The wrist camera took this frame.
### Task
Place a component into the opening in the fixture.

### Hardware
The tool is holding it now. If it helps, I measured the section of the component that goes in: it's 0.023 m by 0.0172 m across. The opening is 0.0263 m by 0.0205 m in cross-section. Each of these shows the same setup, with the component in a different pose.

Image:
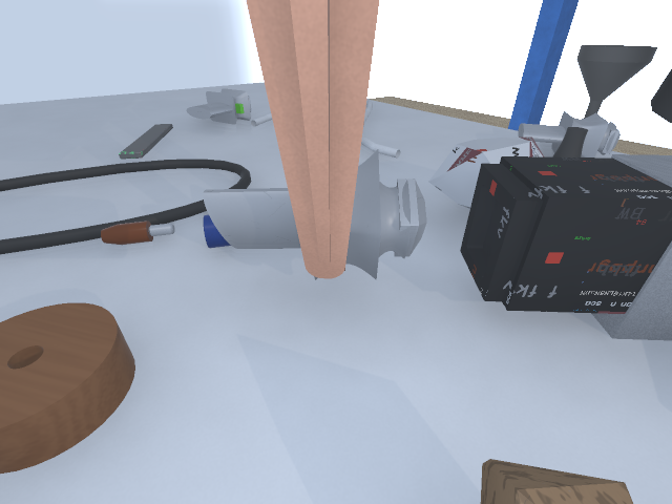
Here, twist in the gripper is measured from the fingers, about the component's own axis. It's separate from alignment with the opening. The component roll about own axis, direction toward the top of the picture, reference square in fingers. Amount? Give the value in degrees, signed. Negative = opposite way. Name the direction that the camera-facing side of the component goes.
-18.8
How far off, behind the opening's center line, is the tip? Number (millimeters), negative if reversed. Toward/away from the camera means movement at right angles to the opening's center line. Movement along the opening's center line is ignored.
-1.5
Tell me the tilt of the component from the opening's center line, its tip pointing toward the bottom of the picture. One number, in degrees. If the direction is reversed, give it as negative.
-2.1
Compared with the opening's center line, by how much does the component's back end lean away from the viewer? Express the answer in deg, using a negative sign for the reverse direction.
2.2
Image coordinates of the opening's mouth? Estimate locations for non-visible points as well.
(482, 230)

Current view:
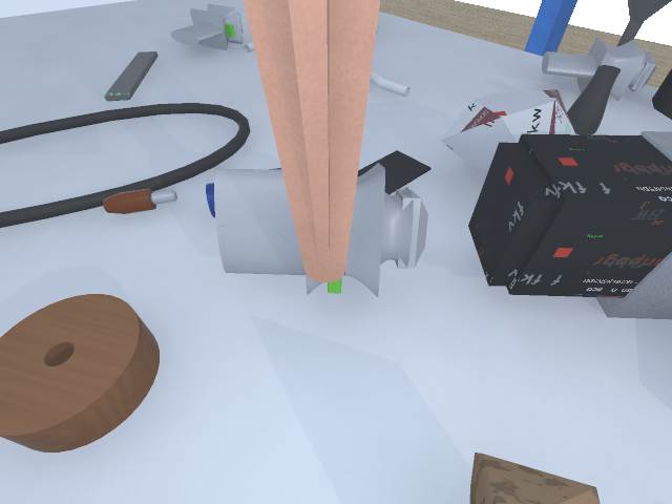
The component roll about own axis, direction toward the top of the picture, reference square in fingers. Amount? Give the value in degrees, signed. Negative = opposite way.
27.7
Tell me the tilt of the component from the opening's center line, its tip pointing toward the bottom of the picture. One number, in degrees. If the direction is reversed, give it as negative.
0.0
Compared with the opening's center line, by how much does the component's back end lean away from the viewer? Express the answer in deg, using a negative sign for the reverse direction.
0.0
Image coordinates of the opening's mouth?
(493, 215)

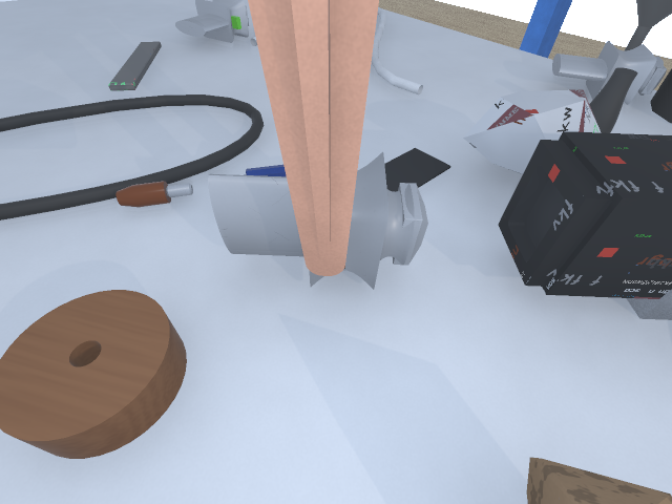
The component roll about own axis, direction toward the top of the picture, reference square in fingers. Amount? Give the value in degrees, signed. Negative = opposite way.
-4.3
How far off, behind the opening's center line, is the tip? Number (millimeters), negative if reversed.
4.6
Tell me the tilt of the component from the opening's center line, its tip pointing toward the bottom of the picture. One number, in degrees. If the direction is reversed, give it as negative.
0.0
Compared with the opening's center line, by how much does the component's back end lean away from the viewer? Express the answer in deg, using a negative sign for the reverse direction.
0.0
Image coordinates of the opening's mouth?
(532, 214)

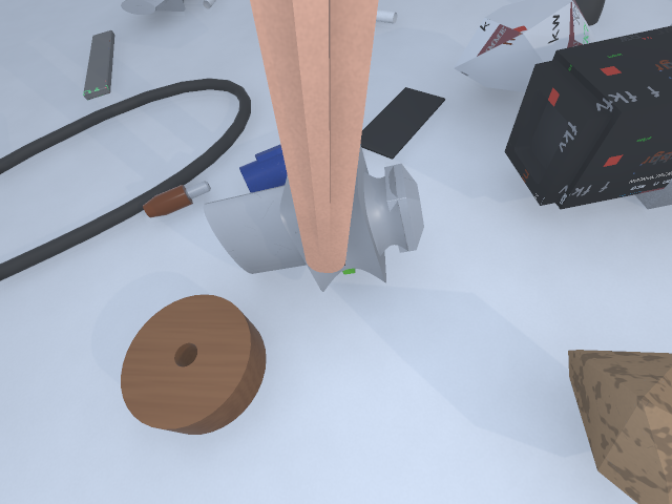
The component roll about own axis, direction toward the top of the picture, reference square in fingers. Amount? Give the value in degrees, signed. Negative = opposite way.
-1.3
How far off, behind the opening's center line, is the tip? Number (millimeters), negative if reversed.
-13.2
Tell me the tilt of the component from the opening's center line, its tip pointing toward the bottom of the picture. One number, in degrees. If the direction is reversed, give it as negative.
-0.2
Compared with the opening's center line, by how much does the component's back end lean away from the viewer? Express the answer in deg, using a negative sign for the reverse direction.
12.9
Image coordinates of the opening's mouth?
(537, 138)

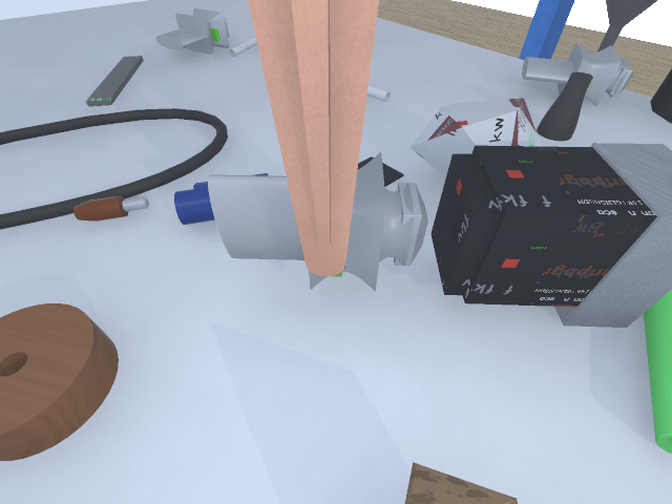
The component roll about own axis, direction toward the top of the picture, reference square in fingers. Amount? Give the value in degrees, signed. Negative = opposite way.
0.0
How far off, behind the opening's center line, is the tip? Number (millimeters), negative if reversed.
0.0
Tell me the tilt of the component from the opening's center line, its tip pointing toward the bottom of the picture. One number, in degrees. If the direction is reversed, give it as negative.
0.0
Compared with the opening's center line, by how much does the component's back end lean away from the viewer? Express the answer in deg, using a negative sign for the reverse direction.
0.0
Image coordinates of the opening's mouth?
(448, 225)

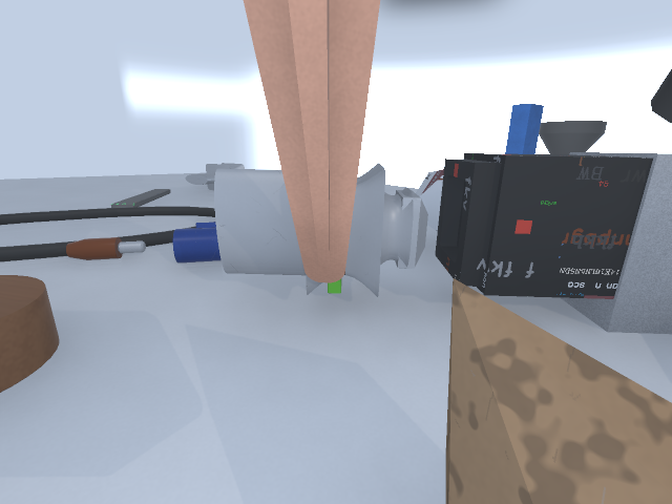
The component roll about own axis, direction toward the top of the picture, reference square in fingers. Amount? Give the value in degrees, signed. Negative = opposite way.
28.2
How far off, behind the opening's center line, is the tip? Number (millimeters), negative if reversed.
0.8
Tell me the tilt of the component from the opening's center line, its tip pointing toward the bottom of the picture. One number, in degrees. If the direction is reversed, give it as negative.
0.0
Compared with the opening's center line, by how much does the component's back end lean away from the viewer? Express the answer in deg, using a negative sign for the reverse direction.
0.0
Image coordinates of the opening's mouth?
(451, 217)
